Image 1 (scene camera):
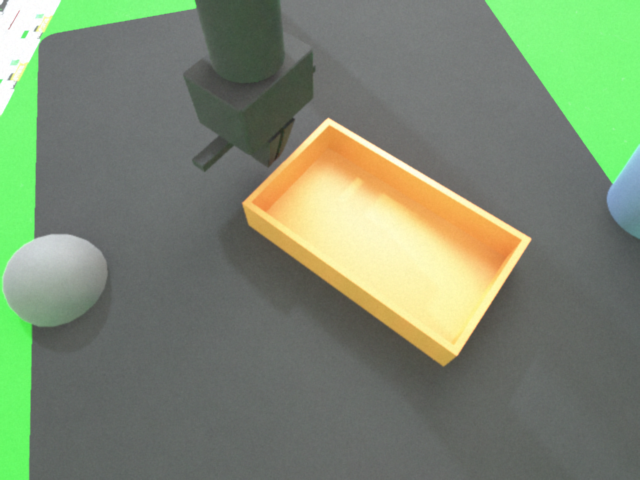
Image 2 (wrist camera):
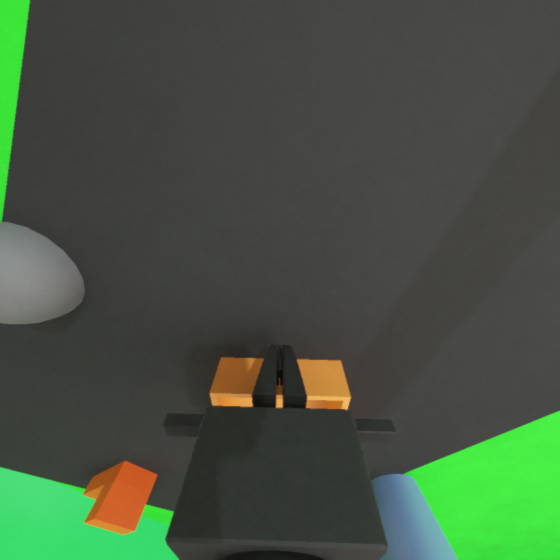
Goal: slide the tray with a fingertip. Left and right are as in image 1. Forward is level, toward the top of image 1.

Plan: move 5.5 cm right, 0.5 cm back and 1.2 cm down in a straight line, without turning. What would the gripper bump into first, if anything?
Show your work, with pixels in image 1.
Path of the gripper's tip: (266, 157) to (342, 172)
Height above the table: 1.3 cm to 0.1 cm
After 1.0 cm, a finger hits the tray at (290, 156).
Answer: The tray
